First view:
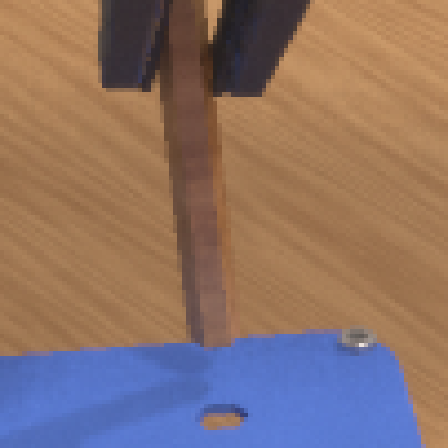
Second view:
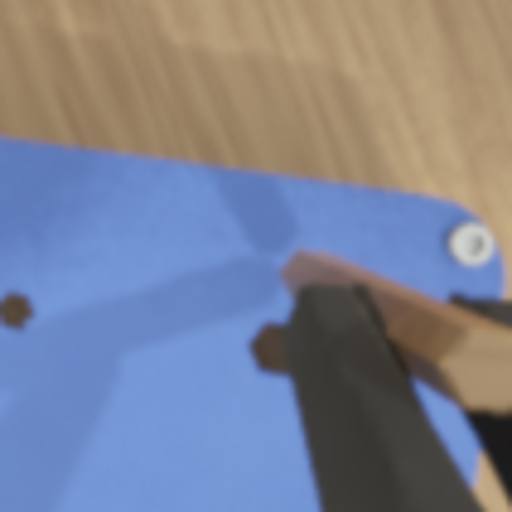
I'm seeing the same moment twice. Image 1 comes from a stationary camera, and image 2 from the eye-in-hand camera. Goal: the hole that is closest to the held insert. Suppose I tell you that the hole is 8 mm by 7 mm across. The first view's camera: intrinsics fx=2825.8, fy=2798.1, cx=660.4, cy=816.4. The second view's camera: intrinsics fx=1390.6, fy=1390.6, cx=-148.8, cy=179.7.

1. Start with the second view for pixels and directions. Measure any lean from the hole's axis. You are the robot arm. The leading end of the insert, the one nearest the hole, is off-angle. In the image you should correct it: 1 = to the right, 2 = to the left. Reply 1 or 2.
2
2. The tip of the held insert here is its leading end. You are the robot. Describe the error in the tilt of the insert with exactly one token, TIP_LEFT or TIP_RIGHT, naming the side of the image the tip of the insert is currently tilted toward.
TIP_RIGHT
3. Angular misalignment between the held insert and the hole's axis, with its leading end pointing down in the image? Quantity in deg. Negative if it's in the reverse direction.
-2
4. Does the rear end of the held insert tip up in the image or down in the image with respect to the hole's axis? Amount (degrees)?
2° down
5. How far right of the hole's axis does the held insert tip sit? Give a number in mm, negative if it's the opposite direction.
2.0
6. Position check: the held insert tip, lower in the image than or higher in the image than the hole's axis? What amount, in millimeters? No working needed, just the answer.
10.3 mm higher
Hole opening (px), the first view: (220, 415)
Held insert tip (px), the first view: (215, 338)
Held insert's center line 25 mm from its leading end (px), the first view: (197, 184)
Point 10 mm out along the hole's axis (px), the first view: (215, 355)
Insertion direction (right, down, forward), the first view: [-0.03, 0.77, 0.63]
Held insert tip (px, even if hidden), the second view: (307, 275)
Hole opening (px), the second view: (278, 349)
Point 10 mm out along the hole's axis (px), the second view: (296, 360)
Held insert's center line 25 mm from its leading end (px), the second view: (358, 302)
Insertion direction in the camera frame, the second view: [0.07, -0.02, 1.00]
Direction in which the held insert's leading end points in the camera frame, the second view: [0.11, -0.05, 0.99]
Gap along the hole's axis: 6.8 mm
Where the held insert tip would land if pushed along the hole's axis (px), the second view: (294, 270)
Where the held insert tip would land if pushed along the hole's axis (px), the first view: (218, 379)
